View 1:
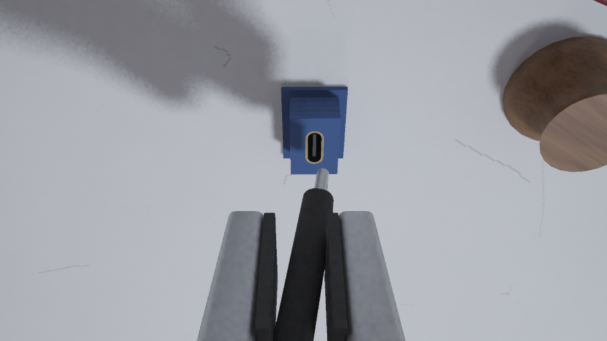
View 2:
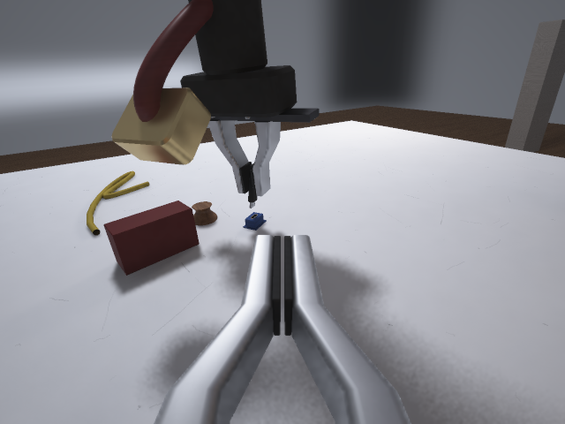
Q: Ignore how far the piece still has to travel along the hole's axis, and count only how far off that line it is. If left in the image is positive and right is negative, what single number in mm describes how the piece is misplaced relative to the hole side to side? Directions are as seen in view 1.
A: -2 mm
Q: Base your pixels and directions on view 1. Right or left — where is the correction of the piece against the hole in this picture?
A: Left
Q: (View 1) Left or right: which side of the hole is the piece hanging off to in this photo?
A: right
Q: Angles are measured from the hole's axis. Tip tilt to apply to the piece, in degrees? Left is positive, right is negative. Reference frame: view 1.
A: +9°
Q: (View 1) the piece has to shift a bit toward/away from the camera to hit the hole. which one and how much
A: toward, 1 mm
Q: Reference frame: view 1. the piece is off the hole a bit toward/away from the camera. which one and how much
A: away, 1 mm
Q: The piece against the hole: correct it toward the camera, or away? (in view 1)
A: toward the camera
